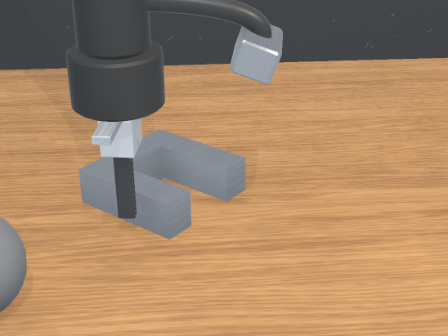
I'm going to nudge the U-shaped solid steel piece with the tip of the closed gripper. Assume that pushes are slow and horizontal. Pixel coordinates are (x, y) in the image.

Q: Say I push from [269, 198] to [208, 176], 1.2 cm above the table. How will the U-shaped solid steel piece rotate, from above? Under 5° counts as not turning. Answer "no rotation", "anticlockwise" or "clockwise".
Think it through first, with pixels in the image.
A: In the image, it goes mostly left.
The center of mass is at [158, 177].
The push's line passes above the center of mass.
Pushing left, above the center of mass, turns it counterclockwise.
Answer: anticlockwise
